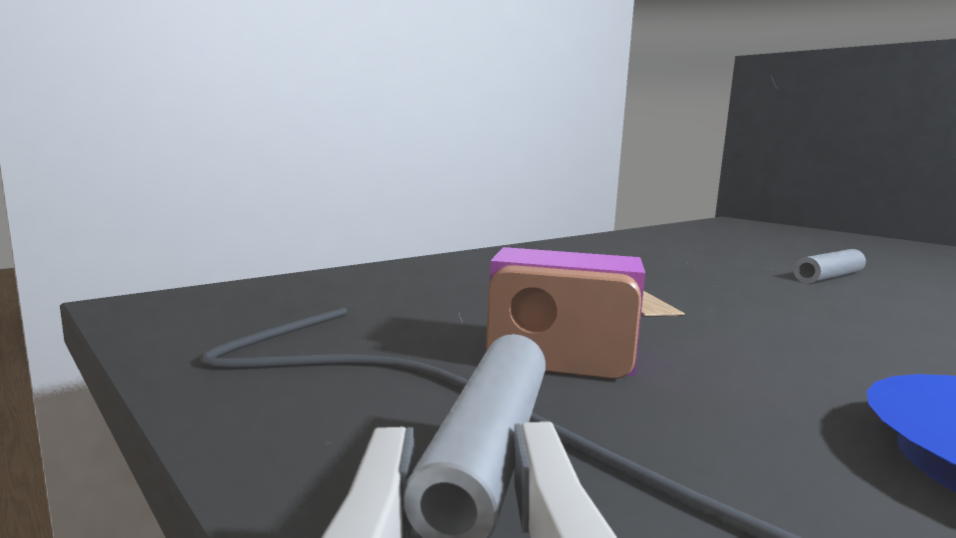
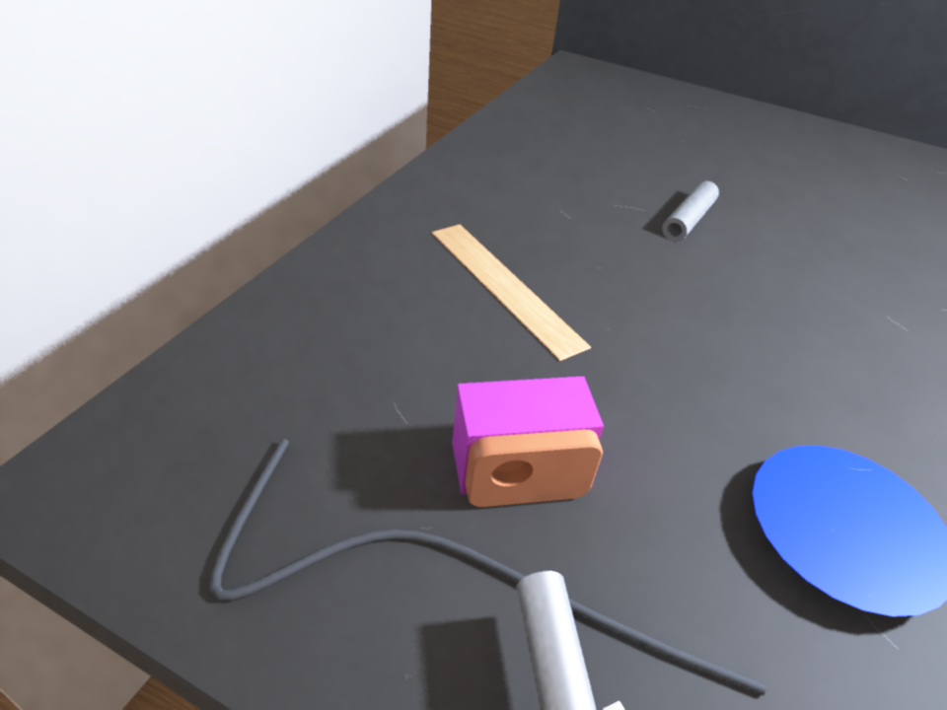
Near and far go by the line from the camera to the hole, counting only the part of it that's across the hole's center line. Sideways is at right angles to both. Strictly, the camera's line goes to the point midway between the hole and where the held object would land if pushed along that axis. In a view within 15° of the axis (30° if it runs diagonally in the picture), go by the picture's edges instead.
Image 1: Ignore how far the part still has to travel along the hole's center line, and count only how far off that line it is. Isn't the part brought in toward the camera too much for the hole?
No

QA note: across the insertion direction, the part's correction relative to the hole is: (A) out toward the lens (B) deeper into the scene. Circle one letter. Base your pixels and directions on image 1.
A

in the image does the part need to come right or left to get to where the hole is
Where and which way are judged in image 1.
left

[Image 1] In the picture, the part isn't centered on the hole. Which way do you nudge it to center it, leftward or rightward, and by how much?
Leftward, 1 mm
